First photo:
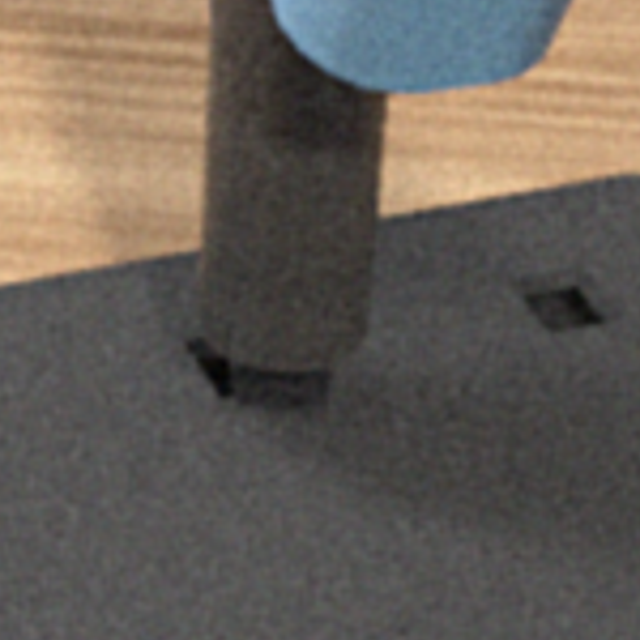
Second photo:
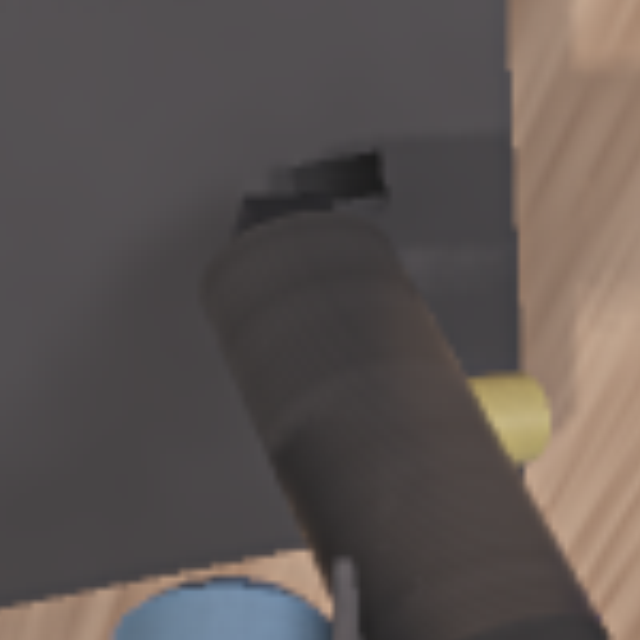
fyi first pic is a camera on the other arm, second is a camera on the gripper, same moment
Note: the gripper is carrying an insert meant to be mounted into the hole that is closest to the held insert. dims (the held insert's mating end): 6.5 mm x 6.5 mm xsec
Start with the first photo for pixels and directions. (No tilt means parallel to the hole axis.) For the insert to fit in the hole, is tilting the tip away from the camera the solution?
Yes

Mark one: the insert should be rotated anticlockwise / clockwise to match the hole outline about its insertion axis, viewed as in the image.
anticlockwise

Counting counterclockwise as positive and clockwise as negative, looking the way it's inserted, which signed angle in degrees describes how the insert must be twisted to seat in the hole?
21°

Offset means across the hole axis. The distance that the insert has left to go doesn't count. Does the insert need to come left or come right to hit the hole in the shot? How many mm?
Left, 2.8 mm

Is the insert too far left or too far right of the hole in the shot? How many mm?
Right, 2.8 mm

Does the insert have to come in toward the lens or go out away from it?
out

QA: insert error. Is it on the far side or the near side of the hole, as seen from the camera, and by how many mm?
Near side, 4.5 mm

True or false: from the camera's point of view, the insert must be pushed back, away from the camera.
True

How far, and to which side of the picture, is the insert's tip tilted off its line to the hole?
7° to the right

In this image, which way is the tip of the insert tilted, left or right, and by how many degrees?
Right, 7 degrees
